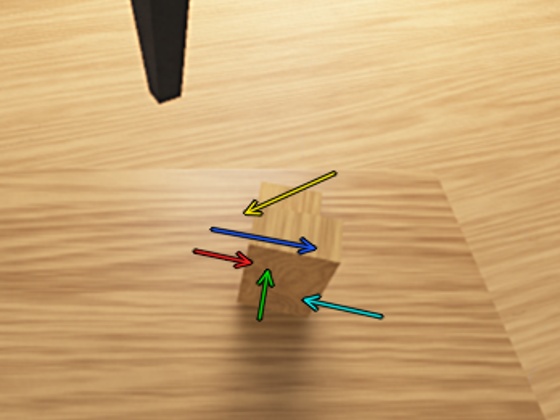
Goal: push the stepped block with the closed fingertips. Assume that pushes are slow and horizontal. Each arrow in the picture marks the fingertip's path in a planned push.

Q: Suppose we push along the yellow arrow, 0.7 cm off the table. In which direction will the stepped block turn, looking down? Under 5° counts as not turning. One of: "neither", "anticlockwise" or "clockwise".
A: anticlockwise
